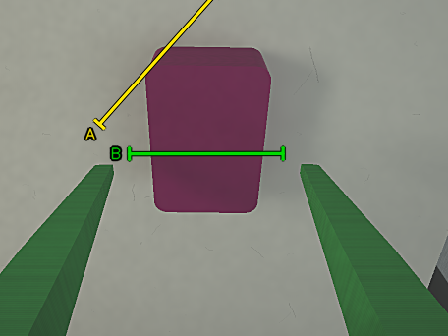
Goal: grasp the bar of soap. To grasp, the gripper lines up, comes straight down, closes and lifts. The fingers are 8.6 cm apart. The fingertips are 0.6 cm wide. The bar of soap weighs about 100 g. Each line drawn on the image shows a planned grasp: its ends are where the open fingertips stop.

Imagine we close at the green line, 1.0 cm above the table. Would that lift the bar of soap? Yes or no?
Yes
